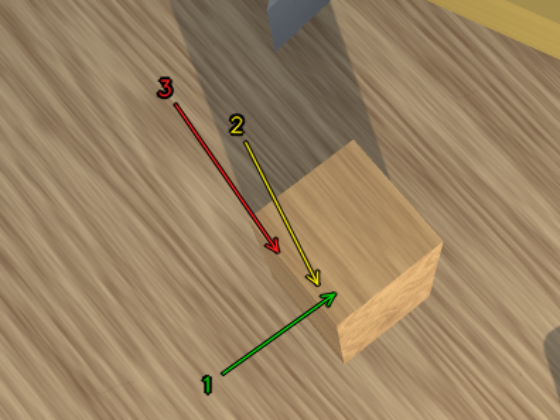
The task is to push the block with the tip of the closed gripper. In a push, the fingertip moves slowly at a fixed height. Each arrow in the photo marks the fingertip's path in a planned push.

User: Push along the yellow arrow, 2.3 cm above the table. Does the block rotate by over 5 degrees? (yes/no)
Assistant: yes
